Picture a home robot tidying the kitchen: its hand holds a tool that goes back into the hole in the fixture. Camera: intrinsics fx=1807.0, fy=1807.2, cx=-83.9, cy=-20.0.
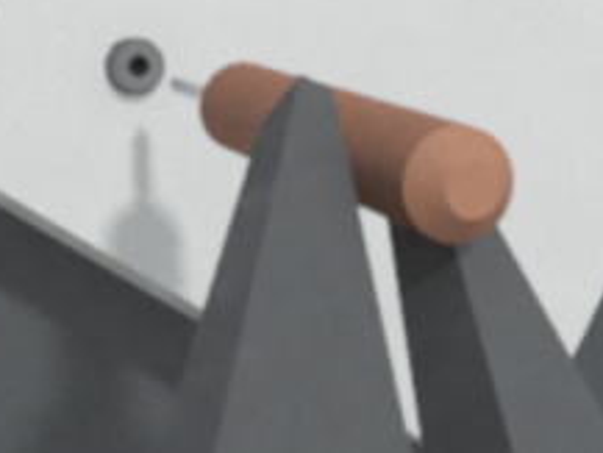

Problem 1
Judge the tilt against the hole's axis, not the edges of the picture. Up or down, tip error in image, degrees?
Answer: Up 6°
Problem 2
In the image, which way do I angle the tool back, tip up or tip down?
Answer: Tip down
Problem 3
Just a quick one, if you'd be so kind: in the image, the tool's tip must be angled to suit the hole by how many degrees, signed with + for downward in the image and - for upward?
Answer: +6°
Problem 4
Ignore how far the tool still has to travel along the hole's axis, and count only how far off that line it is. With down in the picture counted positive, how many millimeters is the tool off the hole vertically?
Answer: 1.4 mm
